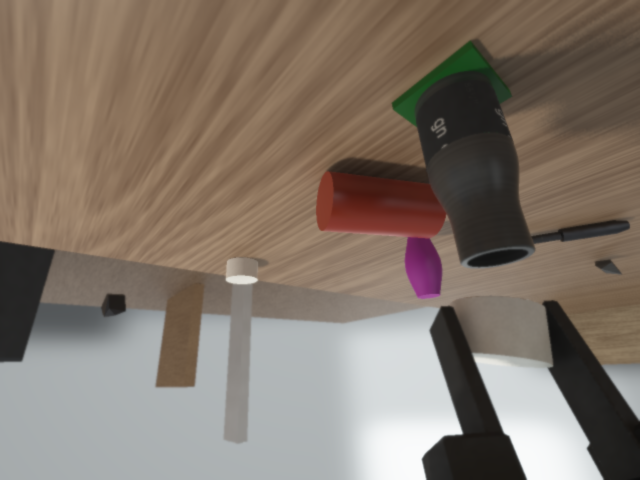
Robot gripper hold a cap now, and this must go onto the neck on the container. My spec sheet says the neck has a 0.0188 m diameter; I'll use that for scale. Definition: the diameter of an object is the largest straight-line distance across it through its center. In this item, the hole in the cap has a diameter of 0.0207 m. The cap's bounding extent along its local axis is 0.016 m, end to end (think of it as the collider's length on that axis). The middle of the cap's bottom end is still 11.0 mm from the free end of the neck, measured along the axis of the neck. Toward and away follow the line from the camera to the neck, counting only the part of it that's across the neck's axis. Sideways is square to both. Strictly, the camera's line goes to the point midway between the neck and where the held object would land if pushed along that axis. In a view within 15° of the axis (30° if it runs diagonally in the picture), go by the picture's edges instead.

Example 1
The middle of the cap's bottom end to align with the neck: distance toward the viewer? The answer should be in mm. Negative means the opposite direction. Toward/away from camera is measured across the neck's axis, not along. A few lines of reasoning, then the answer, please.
Leading end at [494, 306], neck at [496, 258]
Gap along the axis ≈ 11.0 mm
Pushed straight on, it lands at [485, 272]
Its miss has a component of 11.4 px away from the viewer
Scale that way ≈ 0.83 px/mm
Offset = 11.4 / 0.83 = 13.7 mm
Answer: +13.7
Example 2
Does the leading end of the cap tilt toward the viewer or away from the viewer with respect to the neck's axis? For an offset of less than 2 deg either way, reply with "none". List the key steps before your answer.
If it were straight, the cap would be seen about 82° from end-on
It's seen about 76° from end-on
Its back end leans 82 - 76 = 6° toward the viewer, so its leading end points away from the viewer
Answer: away
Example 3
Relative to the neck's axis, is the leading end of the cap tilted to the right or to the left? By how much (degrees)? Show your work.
Leading end at [494, 306]
10 mm back along its center line: [496, 340]
If it were straight, that would be at [503, 341]
The difference has a component of 6.3 px to the left
At about 3.83 px/mm, that's 6.3 / 3.83 = 1.6 mm
Its back end leans asin(1.6 / 10) = 9° that way, so its leading end points to the right
Answer: 9 deg right
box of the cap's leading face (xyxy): [449, 295, 544, 316]
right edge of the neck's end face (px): [536, 251]
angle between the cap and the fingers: 24 deg
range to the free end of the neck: 10.0 cm
